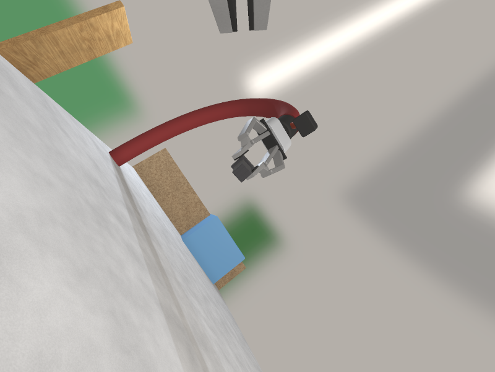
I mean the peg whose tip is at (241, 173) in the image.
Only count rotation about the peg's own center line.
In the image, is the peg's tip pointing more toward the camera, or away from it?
toward

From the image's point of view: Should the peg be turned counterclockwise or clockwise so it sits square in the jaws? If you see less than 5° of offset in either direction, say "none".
clockwise

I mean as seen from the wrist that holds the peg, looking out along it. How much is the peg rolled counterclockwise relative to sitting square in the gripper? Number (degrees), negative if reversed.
-10
